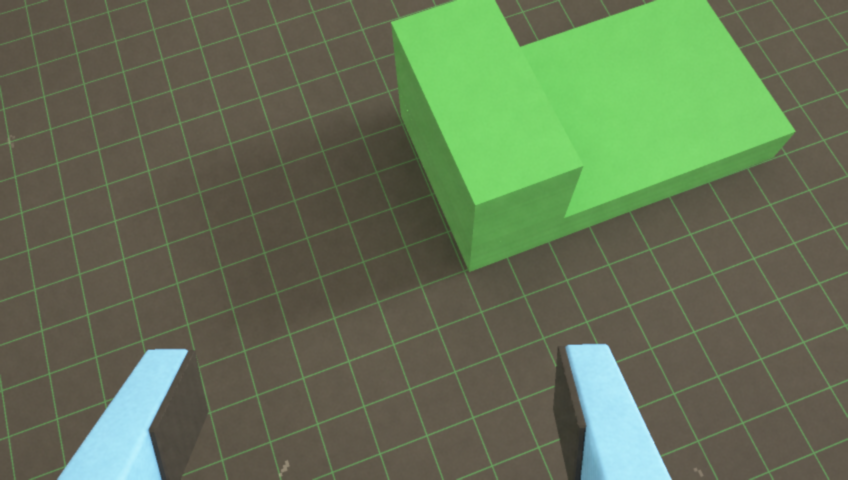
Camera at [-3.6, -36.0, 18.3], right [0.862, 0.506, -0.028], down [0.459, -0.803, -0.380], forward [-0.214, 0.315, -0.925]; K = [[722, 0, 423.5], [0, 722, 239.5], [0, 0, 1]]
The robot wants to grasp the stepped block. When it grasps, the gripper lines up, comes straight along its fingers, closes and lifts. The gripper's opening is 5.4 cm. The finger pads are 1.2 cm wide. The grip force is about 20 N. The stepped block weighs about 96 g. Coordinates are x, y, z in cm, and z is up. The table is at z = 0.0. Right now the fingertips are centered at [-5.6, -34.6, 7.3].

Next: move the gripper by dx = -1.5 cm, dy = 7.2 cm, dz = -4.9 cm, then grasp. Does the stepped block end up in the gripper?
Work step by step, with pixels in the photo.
Open fingertips: [387, 141] and [602, 137]
Their height above the table: 2.4 cm
Way in: clear.
The fingers overlap it by 3.1 cm from their tips.
Width at the pads: 3.4 cm
Once gripped, the pads press on it head-on.
Weight: about 96 g
Center of mass: [552, 123]
The pads can hold that.
Answer: Yes.

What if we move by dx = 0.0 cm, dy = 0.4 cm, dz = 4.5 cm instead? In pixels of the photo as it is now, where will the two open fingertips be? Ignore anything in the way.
[85, 253] and [640, 245]

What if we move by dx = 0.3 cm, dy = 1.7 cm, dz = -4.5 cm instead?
[326, 360] and [575, 358]

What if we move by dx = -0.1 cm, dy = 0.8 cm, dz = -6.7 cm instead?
[306, 404] and [528, 402]

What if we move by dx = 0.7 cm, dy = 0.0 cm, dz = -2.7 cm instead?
[278, 429] and [568, 427]
